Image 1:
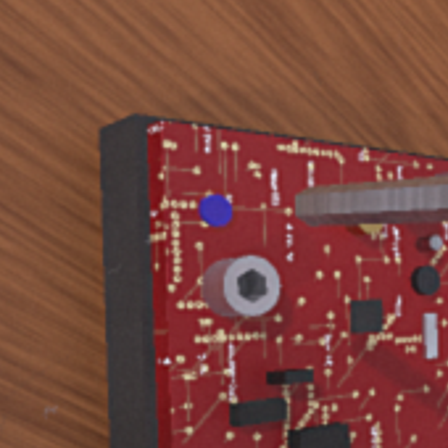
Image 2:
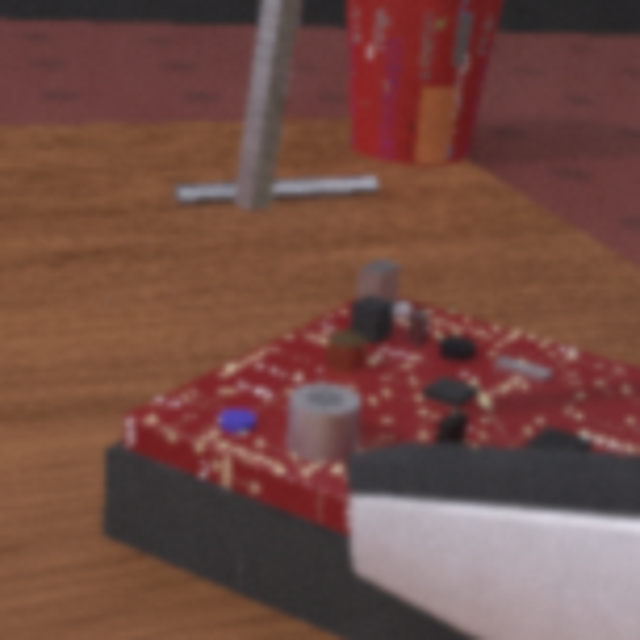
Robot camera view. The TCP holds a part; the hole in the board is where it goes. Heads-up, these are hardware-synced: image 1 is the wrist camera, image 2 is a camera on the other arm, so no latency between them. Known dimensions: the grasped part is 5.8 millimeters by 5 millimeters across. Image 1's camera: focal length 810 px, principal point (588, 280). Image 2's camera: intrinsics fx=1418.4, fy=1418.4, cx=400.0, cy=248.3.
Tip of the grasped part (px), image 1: (308, 206)
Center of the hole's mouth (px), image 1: (252, 285)
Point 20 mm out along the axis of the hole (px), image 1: (316, 279)
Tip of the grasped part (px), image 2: (252, 205)
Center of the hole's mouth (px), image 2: (325, 398)
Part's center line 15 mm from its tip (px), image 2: (267, 104)
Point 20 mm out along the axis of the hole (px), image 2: (334, 273)
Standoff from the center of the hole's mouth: 2.95 cm
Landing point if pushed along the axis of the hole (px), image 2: (241, 394)
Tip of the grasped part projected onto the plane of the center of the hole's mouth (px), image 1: (210, 226)
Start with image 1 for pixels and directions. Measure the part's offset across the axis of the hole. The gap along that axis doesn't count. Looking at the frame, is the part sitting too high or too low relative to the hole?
Too high
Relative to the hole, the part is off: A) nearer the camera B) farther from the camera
A
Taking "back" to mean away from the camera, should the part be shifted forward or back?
back
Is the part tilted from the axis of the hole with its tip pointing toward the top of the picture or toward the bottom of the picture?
Up
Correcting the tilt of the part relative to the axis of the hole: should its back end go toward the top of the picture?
Yes
